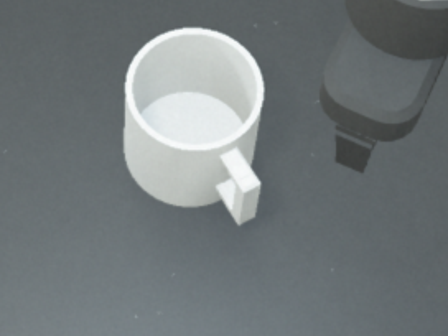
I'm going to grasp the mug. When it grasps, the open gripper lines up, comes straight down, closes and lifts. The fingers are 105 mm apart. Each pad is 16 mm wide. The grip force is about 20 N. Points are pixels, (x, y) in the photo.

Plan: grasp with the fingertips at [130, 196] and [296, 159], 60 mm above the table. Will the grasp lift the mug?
Yes.
